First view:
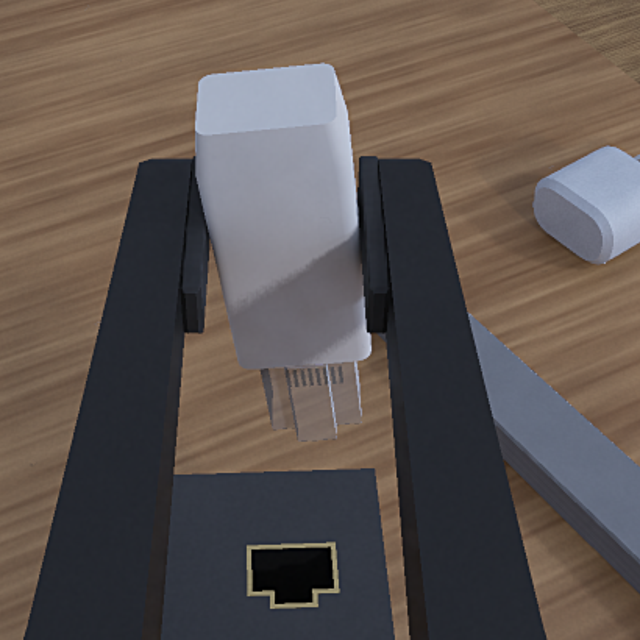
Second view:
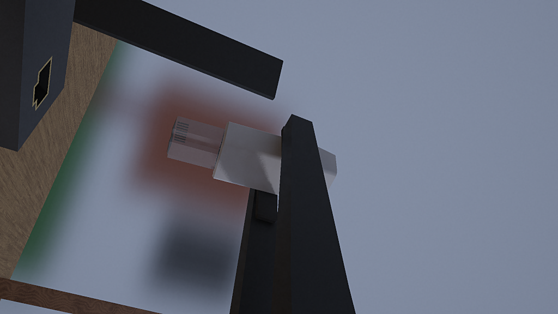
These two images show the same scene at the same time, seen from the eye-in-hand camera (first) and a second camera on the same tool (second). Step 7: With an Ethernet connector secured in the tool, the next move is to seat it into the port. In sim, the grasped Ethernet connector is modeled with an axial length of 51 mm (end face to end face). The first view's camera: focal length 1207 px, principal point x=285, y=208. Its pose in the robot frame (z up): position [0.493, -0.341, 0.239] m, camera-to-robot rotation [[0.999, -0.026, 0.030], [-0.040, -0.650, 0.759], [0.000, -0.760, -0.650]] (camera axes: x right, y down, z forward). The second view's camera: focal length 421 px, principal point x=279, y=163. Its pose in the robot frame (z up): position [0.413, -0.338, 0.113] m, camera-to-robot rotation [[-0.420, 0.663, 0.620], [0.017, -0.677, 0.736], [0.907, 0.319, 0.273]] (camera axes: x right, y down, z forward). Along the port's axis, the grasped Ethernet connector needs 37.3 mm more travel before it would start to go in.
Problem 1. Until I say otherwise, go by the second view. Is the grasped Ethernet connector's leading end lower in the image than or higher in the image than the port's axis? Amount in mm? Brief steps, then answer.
Leading end at x=171, y=136, port at x=43, y=83
Gap along the axis ≈ 37.3 mm
Pushed straight in, it lands at x=42, y=92
Its miss has a component of 8.3 px toward the bottom of the picture
Scale that way ≈ 3.57 px/mm
Offset = 8.3 / 3.57 = 2.3 mm
Answer: Lower, 2.3 mm

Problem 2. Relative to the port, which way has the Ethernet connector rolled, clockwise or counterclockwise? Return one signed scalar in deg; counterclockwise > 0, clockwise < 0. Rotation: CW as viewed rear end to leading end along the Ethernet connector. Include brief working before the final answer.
Across its leading end, its midline runs from x=169, y=150 to x=174, y=121
Matched to the port, that would run from x=169, y=150 to x=174, y=122
So it's rolled about 2° clockwise
Answer: -2

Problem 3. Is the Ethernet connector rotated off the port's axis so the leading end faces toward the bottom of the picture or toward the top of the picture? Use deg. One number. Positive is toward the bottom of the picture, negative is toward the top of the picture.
4

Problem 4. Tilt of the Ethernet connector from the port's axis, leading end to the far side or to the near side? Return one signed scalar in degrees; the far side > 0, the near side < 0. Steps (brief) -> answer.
If it were straight, the Ethernet connector would be seen about 91° from end-on
It's seen about 85° from end-on
Its rear end leans 91 - 85 = 6° to the near side, so its leading end points to the far side
Answer: 6

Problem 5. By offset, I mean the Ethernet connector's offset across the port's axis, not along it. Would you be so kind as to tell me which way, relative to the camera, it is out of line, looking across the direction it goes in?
Away from the camera

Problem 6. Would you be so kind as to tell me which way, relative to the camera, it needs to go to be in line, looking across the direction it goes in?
Toward the camera
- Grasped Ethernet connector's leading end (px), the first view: x=316, y=407
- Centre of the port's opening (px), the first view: x=292, y=568
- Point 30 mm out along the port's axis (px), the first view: x=293, y=443
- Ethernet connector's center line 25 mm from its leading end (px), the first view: x=295, y=275
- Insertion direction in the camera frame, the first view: [0.00, 0.76, 0.65]
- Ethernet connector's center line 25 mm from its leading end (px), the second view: x=250, y=157
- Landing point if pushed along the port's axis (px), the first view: x=312, y=568

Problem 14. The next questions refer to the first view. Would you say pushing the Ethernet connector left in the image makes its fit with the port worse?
No

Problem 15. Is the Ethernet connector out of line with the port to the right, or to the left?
right
